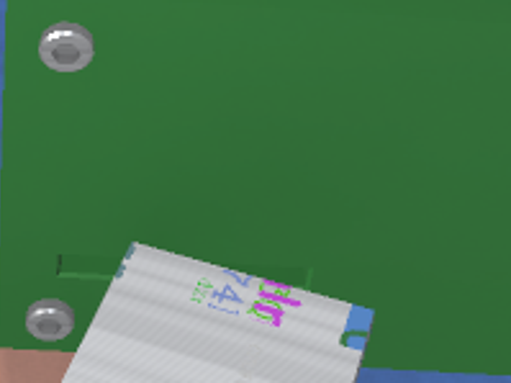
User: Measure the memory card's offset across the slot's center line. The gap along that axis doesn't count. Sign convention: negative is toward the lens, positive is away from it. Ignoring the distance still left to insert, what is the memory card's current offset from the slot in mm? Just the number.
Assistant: -3.4

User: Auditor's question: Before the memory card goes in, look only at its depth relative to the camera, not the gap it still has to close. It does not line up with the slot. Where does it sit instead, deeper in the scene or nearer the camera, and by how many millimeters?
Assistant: Nearer the camera, 3.4 mm

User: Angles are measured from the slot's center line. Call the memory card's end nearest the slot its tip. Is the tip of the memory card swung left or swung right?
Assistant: It's swung right.

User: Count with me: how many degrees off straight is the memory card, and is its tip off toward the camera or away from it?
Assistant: 3 degrees, away from the camera.

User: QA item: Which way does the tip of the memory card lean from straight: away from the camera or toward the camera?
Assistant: The tip leans 3° away from the camera.

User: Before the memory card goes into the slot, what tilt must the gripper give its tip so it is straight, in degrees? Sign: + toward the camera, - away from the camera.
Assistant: +3°

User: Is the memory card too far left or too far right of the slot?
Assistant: right

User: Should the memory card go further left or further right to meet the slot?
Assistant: left

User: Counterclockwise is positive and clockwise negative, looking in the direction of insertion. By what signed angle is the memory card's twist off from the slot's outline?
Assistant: +4°
